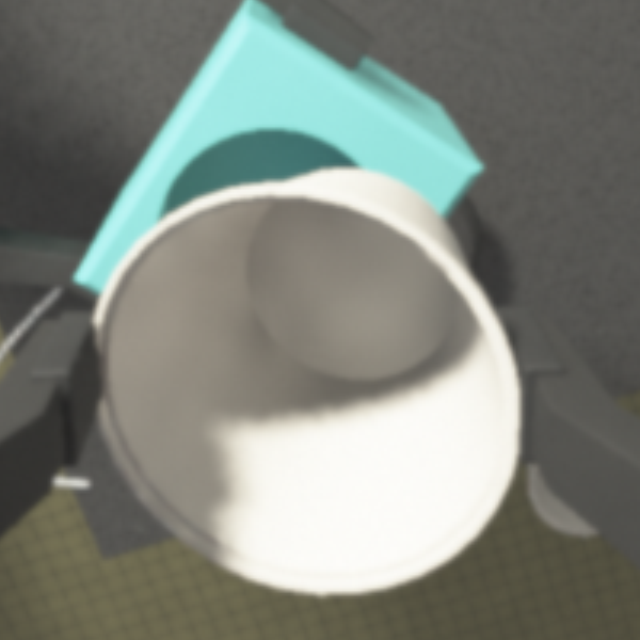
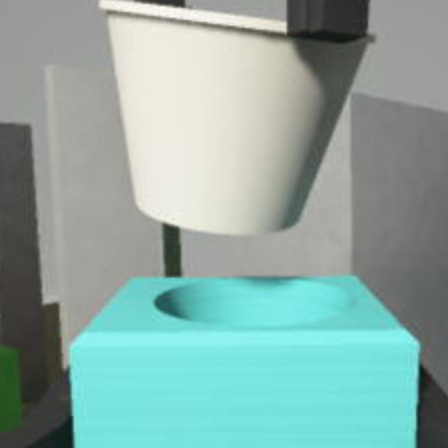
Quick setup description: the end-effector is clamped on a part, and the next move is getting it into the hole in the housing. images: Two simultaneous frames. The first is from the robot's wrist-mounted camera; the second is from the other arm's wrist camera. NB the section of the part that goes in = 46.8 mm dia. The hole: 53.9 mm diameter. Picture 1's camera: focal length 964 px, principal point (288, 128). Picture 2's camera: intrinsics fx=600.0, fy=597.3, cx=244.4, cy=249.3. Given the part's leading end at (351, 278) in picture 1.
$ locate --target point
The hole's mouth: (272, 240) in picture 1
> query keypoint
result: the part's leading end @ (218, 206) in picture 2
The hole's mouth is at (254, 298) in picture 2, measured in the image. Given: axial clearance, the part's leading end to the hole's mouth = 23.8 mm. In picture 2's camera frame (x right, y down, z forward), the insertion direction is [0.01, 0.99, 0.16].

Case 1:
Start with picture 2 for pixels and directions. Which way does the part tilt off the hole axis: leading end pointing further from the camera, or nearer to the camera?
Further

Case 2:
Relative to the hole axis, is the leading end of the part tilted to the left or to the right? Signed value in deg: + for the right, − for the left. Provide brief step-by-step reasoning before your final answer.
Leading end at (218, 206)
50 mm back along its center line: (239, 21)
If it were straight, that would be at (215, 23)
The difference has a component of 23.9 px to the right
At about 3.78 px/mm, that's 23.9 / 3.78 = 6.3 mm
Its rear end leans asin(6.3 / 50) = 7° that way, so its leading end points to the left
Answer: -7

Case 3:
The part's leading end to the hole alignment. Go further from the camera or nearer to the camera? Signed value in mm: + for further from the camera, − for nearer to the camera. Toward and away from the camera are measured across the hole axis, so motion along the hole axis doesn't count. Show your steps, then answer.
Picture 2: leading end at (218, 206), hole at (254, 298)
Picture 1: leading end at (351, 278), hole at (272, 240)
Let g be the gap along the axis, d the offset away from picture 2's camera, and s the offset to the right in picture 2
s ≈ -9.6 mm
In picture 2 it looks 26.3 mm out along the axis: 0.97 g + 0.24 d + 0.01 s = 26.3
In picture 1 it looks 16.8 mm across the axis (right is positive): 0.87 d - 0.49 s = 16.8
Solving: g = 23.8 mm, d = 13.9 mm
Answer: -13.9

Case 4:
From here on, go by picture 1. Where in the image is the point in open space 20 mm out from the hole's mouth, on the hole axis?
(270, 274)

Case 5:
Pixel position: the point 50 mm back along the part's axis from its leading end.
(294, 397)

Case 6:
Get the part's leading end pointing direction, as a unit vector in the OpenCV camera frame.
[0.24, -0.23, 0.94]

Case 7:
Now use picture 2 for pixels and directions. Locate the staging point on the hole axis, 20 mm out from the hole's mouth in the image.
(253, 224)

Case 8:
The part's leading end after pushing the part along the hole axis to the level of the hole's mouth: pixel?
(219, 287)

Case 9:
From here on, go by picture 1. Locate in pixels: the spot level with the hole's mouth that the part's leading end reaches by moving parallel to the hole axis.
(345, 237)

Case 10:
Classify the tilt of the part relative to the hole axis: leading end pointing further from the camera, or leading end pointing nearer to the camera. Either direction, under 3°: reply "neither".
neither

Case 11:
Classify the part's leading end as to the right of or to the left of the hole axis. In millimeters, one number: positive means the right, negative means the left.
16.8

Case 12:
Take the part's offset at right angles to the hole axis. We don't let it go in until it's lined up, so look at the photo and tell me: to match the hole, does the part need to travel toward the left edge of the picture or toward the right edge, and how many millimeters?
Toward the left edge, 16.8 mm
